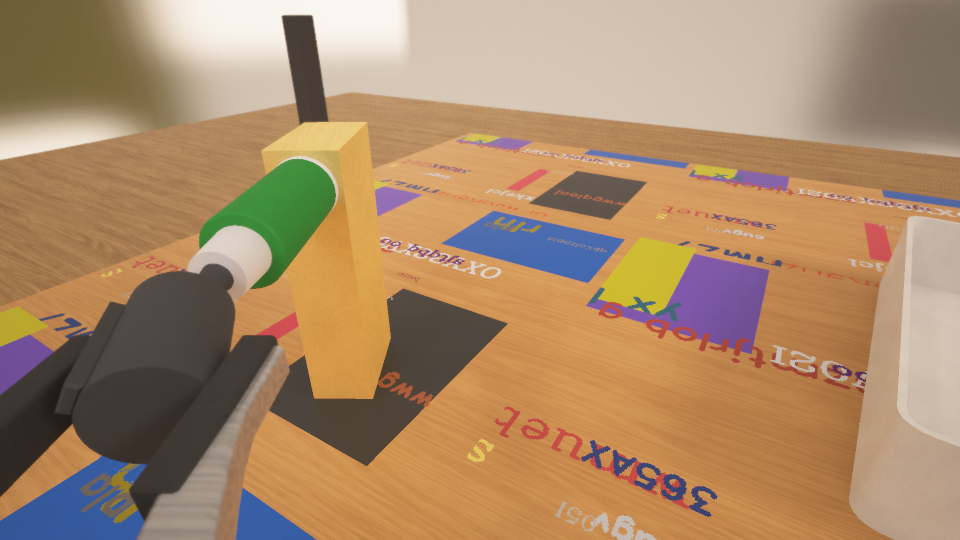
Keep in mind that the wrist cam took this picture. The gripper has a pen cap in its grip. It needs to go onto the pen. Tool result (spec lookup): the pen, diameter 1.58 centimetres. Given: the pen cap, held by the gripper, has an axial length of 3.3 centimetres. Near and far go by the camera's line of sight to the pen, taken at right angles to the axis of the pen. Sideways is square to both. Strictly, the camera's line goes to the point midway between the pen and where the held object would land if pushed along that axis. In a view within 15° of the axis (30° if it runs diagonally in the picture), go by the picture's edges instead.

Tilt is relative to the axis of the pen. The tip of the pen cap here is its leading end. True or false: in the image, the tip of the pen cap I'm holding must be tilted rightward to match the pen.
True

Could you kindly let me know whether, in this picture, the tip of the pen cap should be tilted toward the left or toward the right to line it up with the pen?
The tip should be tilted toward the right.

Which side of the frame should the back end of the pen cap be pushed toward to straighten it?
Left
